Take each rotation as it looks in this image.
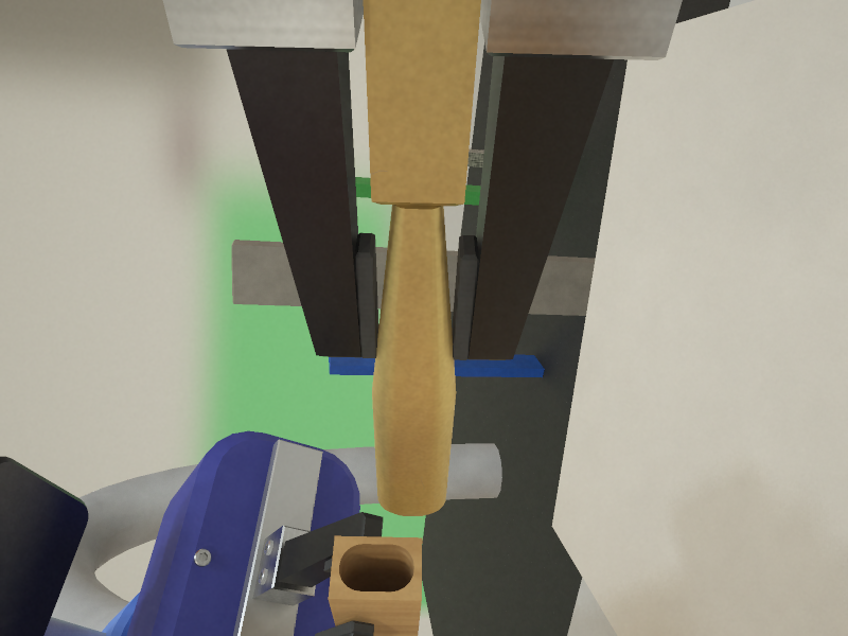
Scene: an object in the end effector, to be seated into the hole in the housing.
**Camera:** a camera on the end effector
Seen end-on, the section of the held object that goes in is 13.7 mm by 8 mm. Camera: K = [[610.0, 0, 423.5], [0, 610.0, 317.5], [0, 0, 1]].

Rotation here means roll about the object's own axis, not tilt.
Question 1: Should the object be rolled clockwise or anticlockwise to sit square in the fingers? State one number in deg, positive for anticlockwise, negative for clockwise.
0
